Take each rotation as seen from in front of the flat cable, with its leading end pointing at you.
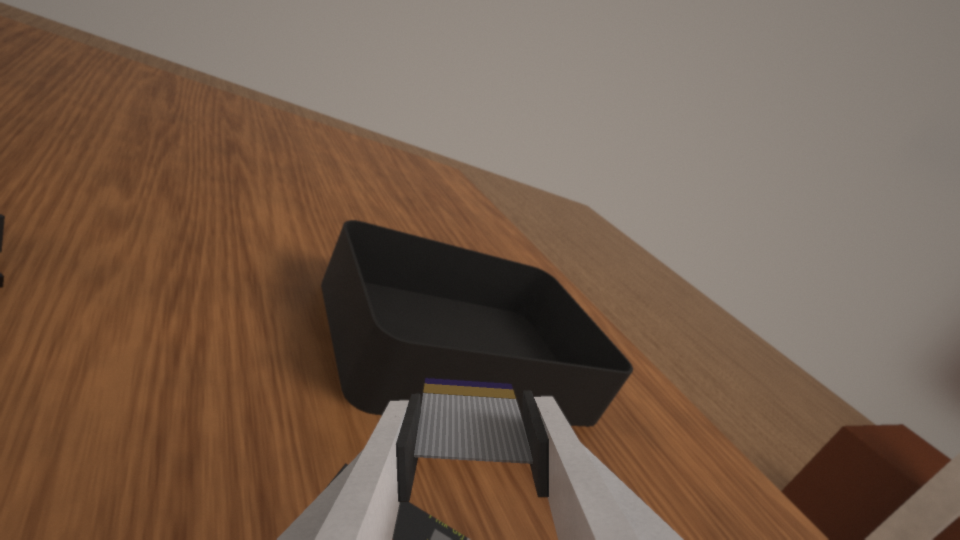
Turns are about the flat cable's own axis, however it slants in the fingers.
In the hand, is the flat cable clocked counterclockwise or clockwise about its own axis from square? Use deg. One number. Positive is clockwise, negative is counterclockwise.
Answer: -6
